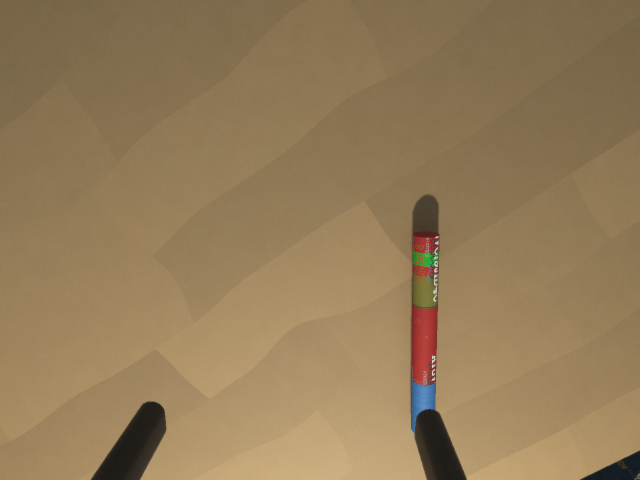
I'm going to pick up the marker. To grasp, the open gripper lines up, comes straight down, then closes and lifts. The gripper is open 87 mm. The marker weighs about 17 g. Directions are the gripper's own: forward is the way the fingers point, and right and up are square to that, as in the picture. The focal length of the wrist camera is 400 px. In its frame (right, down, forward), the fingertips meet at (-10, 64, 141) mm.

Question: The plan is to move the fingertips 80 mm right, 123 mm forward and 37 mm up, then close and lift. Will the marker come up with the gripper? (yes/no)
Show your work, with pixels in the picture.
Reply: Open fingertips: (366, 236) and (506, 240)
Their height above the table: 4 mm
Way in: clear.
The fingers overlap it by 12 mm from their tips.
Width at the pads: 15 mm
Once gripped, the pads press on it head-on.
Weight: about 17 g
Center of mass: (424, 338), 67 mm horizontally from the middle of where it's gripped
The pads can hold that.
Answer: yes

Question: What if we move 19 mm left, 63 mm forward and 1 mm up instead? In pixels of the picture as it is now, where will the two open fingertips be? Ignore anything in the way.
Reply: (177, 330) and (349, 335)

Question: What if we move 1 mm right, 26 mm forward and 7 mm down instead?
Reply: (195, 389) and (403, 394)
